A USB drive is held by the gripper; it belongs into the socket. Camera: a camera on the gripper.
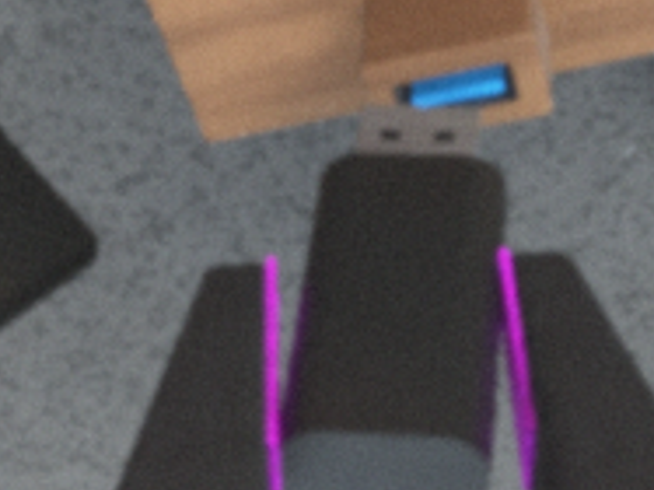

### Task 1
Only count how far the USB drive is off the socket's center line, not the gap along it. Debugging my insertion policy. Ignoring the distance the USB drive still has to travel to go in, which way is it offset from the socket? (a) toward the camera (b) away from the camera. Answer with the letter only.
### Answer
a

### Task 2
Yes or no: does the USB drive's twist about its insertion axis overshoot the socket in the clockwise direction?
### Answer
Yes

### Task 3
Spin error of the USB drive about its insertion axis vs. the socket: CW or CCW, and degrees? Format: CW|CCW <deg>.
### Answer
CW 14.1

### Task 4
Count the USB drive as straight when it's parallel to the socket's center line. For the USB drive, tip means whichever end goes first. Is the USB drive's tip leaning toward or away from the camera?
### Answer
It's leaning away from the camera.

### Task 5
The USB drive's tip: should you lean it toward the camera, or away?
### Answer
toward

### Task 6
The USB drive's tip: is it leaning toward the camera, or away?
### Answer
away

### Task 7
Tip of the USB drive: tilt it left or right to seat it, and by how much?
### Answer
Left by 2.7°

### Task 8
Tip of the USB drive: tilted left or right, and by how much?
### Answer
Right by 2.7°

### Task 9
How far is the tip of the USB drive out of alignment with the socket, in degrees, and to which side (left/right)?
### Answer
2.7 degrees, right

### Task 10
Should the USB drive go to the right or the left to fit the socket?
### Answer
It should go to the right.
